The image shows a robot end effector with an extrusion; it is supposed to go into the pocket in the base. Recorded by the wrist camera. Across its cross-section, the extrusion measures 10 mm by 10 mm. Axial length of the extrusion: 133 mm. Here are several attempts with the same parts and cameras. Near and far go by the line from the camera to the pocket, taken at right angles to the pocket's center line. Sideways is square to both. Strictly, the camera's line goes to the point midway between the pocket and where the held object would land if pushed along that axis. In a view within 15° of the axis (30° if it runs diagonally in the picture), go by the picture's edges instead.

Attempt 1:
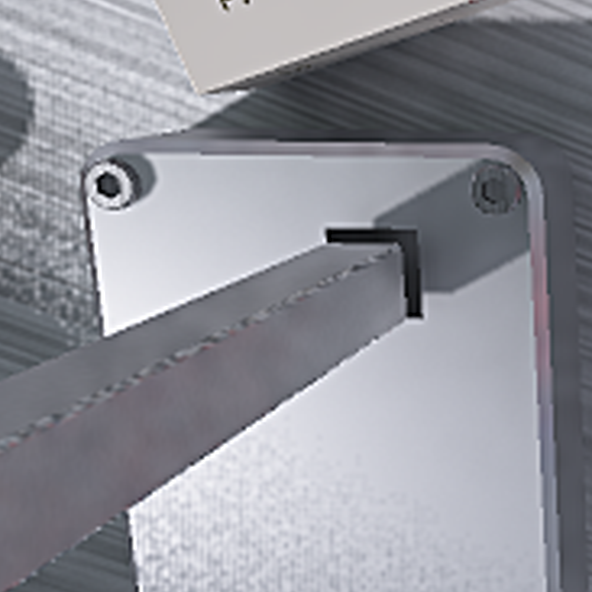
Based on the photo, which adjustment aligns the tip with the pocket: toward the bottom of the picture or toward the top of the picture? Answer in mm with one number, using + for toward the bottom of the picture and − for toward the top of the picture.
-0.4
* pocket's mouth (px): (374, 273)

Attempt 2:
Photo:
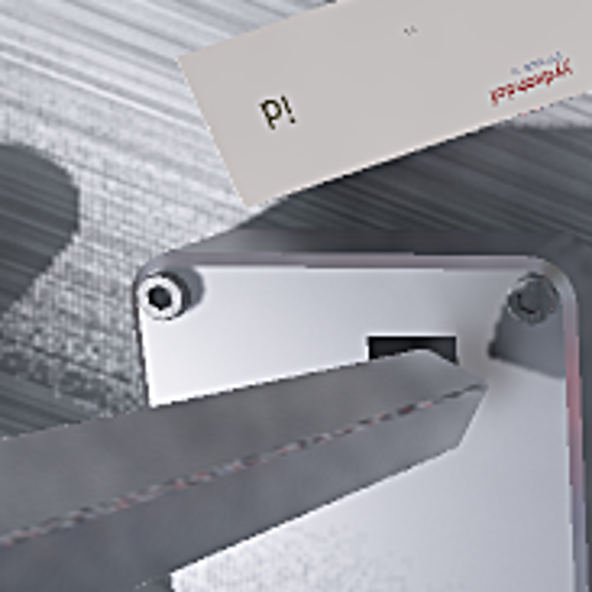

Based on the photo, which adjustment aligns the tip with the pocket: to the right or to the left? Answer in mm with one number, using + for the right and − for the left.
-5.6

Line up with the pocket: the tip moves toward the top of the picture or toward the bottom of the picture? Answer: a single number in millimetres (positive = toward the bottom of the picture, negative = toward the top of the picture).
-0.5

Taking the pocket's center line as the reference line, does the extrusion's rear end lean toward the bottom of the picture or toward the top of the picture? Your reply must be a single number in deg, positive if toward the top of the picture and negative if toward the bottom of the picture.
9
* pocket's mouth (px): (414, 378)

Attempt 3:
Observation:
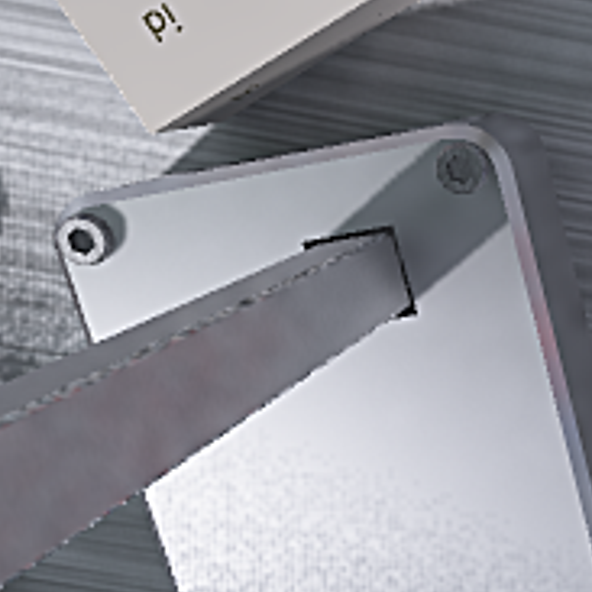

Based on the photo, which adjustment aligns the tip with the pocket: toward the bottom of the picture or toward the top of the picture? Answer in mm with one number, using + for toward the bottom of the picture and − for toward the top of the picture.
0.1

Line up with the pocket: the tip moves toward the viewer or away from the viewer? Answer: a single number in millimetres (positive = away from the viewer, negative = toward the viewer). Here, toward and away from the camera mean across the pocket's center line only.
0.4

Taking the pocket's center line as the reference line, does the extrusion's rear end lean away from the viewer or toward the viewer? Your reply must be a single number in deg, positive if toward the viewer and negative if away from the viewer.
0
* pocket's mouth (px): (360, 278)

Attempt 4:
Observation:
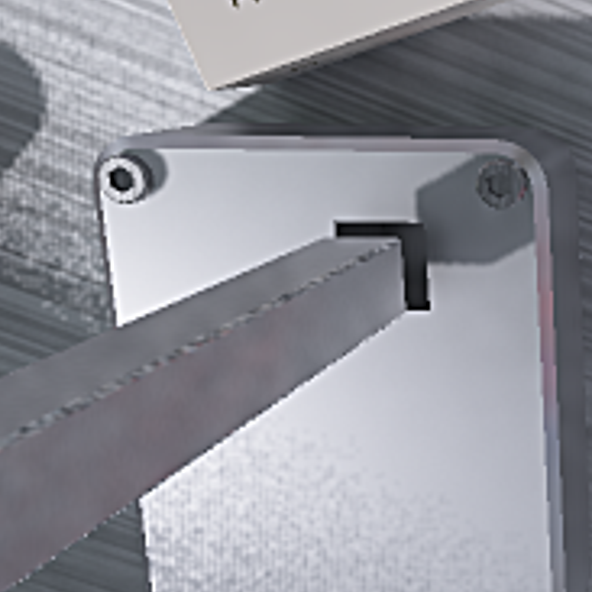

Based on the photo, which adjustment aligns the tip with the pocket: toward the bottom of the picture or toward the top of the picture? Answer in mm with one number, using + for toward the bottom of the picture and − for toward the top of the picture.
0.0

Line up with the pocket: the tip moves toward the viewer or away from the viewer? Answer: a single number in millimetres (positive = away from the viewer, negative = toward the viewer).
0.0

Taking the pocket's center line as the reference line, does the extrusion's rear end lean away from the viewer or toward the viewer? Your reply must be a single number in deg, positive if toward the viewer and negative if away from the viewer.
0
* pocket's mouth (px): (382, 266)

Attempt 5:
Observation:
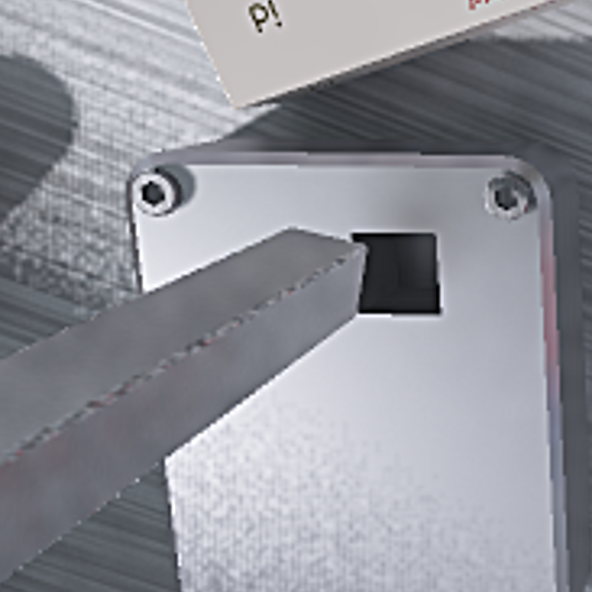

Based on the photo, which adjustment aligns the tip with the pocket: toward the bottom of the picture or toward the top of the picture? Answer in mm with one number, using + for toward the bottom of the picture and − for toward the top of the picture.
4.8

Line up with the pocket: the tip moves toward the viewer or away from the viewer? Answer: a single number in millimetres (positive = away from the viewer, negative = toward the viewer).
-1.2

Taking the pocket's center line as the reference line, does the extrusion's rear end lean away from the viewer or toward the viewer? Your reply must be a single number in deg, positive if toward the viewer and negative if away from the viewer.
2
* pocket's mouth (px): (396, 274)

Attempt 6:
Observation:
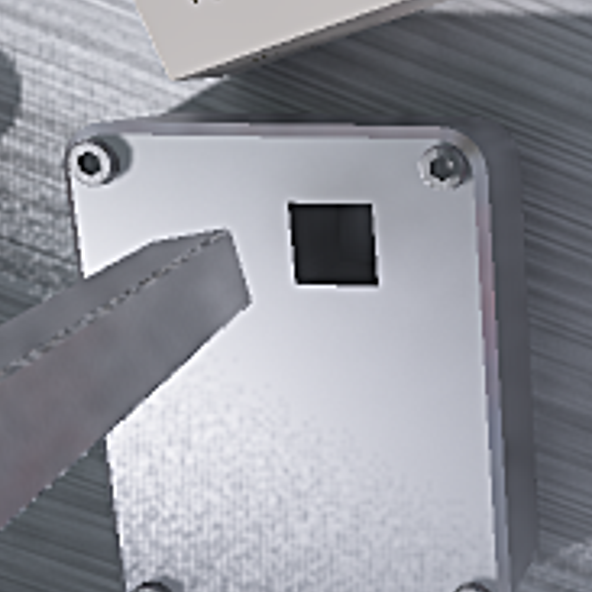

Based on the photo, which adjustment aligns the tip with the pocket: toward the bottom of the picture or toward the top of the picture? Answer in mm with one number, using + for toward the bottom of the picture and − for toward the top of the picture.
3.3

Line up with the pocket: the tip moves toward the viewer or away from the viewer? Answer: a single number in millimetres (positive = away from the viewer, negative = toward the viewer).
-7.9

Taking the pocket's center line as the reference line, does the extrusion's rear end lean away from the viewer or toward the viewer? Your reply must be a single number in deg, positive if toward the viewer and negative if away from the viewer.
9
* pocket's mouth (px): (333, 244)

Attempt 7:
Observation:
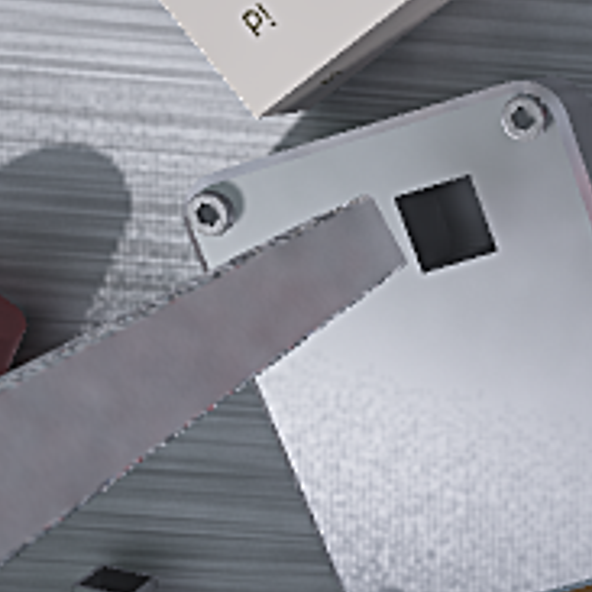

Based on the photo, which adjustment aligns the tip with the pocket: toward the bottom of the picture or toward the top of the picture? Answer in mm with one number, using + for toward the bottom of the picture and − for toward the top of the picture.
2.7

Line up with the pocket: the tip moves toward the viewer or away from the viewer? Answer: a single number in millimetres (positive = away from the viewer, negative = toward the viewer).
-3.0
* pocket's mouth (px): (446, 224)

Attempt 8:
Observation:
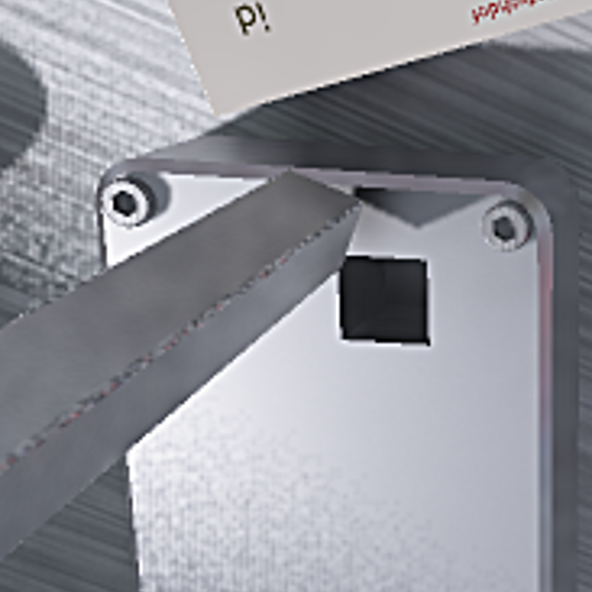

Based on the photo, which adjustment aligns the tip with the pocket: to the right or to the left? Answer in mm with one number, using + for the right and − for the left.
5.4

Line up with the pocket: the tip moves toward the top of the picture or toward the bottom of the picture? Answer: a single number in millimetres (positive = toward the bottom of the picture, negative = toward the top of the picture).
12.0

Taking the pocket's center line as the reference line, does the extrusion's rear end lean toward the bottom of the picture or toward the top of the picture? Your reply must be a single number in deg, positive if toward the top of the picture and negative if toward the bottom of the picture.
-1
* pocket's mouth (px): (383, 300)
